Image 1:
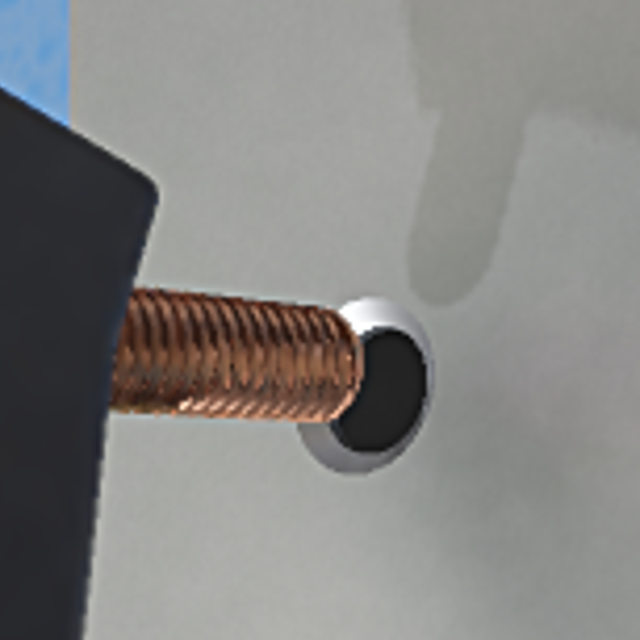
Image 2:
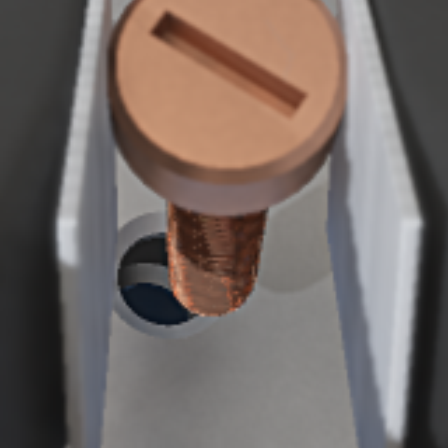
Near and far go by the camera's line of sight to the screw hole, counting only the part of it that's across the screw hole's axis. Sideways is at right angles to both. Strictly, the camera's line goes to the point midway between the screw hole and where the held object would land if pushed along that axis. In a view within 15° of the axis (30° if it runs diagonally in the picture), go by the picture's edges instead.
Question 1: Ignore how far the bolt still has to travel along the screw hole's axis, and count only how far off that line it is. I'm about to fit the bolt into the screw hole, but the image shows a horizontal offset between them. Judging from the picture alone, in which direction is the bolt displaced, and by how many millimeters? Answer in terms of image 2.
Right, 4 mm.
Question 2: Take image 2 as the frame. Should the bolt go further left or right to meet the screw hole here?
left
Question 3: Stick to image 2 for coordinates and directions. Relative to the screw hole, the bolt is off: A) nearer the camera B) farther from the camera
A
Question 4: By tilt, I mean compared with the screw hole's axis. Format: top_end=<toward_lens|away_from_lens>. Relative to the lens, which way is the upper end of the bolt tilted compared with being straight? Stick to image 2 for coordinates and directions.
top_end=toward_lens
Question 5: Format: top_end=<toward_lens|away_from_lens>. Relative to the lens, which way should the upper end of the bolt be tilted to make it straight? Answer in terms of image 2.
top_end=away_from_lens
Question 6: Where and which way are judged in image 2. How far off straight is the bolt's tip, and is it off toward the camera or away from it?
5.7°, away from the camera
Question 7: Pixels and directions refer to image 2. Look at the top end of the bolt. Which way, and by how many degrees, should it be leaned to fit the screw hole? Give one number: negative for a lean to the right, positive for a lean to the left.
-6.3°
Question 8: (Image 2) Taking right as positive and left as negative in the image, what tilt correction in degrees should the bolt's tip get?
-6.3°
